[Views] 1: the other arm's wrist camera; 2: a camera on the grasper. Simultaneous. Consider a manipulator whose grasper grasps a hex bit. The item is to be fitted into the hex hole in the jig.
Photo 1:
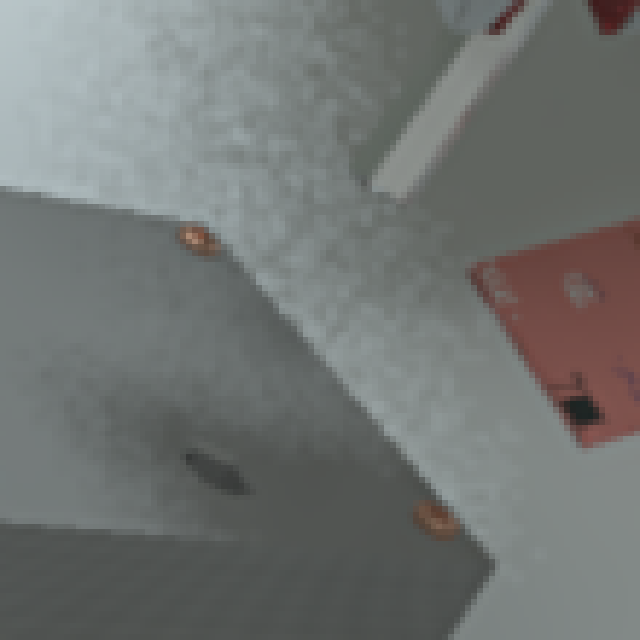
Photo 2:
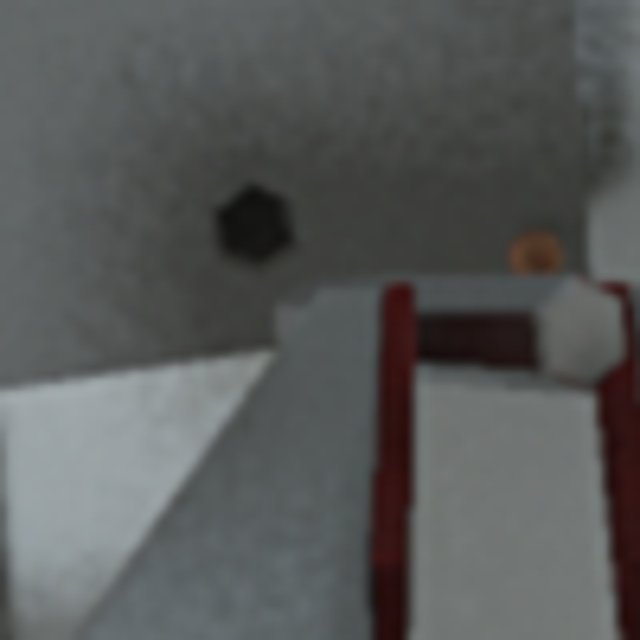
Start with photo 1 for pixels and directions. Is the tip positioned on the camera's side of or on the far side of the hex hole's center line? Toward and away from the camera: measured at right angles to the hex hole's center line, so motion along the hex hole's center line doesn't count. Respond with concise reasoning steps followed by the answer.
Photo 1: tip at (374, 191), hex hole at (219, 468)
Photo 2: tip at (311, 325), hex hole at (257, 226)
Let g be the gap along the axis, d the offset away from photo 1's camera, and s the offset to the right in photo 1
s ≈ -0.8 mm
In photo 1 it looks 29.5 mm out along the axis: 0.91 g + 0.42 d = 29.5
In photo 2 it looks -1.1 mm across the axis (right is positive): 0.98 d + 0.22 s = -1.1
Solving: g = 32.9 mm, d = -0.9 mm
So: Camera's side
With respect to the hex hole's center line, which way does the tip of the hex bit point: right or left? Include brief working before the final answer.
Tip at (374, 191)
10 mm back along its center line: (435, 103)
If it were straight, that would be at (427, 103)
The difference has a component of 7.2 px right
At about 10.82 px/mm, that's 7.2 / 10.82 = 0.7 mm
Its tail end leans asin(0.7 / 10) = 4° that way, so its tip points left
So: Left
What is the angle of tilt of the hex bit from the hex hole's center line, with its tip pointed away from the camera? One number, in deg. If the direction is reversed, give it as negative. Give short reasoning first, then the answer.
If it were straight, the hex bit would be seen about 72° from end-on
It's seen about 93° from end-on
Its tail end leans 93 - 72 = 21° away from the camera, so its tip points towards the camera
So: -21
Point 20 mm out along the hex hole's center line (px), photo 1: (317, 304)
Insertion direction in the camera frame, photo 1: [-0.46, 0.81, 0.36]
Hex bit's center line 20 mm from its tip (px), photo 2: (453, 330)
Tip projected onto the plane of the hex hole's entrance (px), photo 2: (244, 228)
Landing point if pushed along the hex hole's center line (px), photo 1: (210, 467)
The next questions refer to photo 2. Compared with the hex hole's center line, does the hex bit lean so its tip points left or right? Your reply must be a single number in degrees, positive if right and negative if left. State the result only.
-17
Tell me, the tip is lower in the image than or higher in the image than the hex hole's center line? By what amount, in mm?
0.1 mm lower
